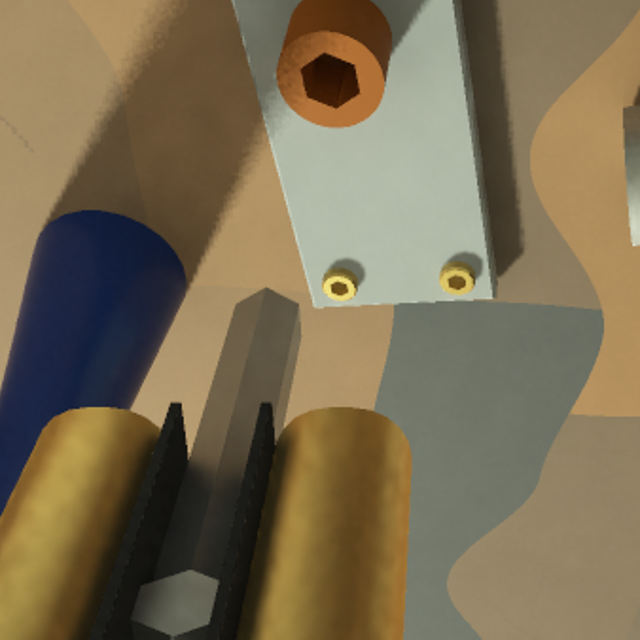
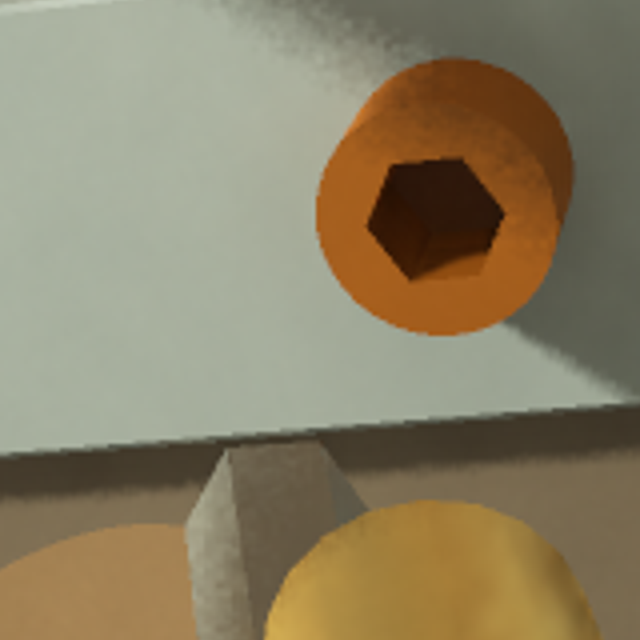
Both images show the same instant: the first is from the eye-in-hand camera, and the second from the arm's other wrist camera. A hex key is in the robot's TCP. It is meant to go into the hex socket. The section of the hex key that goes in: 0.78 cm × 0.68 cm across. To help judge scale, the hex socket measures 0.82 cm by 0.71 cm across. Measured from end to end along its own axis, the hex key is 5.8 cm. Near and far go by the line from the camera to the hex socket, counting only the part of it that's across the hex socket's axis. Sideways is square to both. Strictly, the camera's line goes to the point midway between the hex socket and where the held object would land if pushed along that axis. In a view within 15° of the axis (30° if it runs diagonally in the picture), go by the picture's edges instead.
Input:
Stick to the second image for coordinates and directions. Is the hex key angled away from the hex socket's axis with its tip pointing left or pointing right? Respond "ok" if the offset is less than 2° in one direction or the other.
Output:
Left

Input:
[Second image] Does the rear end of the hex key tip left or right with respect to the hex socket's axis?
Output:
Right

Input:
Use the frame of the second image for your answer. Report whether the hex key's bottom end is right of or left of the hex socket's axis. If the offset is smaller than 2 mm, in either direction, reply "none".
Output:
none

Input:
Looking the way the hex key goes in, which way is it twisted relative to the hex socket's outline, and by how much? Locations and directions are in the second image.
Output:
Clockwise, 7°

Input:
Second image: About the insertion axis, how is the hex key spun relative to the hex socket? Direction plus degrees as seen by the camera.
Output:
CW 7°

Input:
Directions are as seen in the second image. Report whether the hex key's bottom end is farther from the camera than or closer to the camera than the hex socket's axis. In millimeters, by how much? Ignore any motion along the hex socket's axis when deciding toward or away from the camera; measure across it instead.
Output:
0.5 mm closer
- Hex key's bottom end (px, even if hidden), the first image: [269, 318]
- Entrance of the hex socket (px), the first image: [330, 81]
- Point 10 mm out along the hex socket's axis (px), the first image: [320, 126]
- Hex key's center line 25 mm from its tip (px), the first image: [239, 440]
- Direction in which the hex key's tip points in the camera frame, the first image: [0.00, -0.57, 0.82]
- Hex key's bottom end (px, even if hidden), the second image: [276, 513]
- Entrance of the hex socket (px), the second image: [435, 220]
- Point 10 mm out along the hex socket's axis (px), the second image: [409, 274]
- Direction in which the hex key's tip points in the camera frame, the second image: [-0.04, -0.24, 0.97]
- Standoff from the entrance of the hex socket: 44.9 mm
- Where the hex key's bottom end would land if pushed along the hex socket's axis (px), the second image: [425, 205]
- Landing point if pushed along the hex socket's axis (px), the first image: [324, 84]
